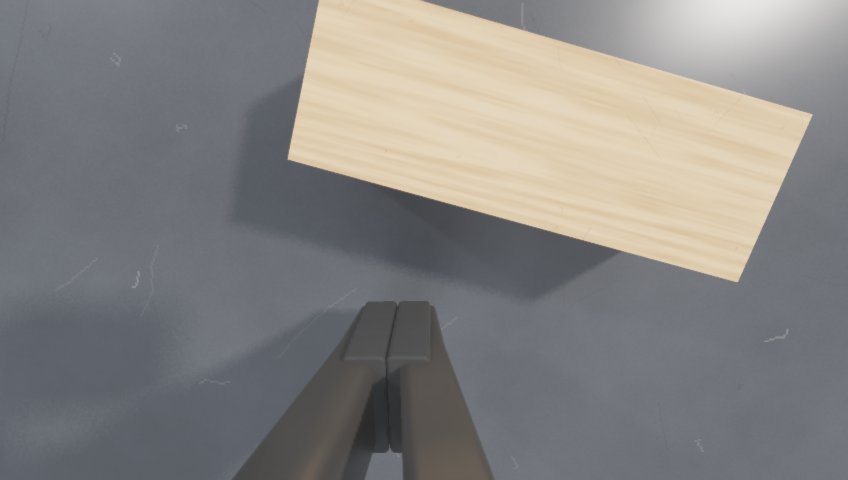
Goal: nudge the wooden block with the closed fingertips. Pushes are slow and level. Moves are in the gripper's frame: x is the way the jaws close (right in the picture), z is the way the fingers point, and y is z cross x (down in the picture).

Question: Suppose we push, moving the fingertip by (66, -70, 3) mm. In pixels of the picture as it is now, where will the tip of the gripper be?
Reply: (651, 76)

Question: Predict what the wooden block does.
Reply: It slides, and turns counterclockwise by about 30° (seen from above).

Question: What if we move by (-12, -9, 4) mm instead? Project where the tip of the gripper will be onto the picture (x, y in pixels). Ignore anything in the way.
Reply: (358, 305)

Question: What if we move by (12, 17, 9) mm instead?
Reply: (441, 373)
